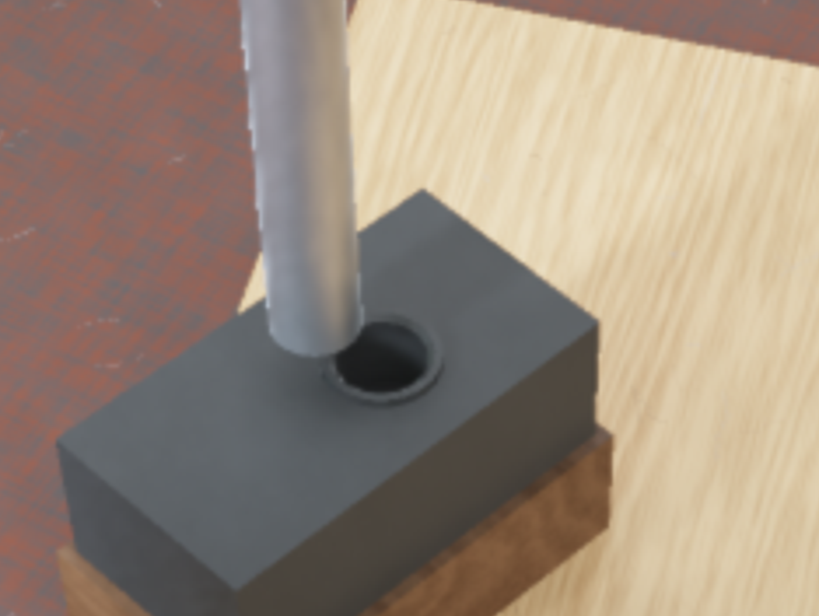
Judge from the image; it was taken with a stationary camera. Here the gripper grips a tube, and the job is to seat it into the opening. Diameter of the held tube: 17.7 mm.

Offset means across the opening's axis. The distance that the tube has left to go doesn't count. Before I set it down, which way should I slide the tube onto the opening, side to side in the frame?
Right
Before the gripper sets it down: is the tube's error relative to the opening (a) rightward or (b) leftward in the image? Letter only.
b
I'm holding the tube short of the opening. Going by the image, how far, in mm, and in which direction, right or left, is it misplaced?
12.1 mm, left
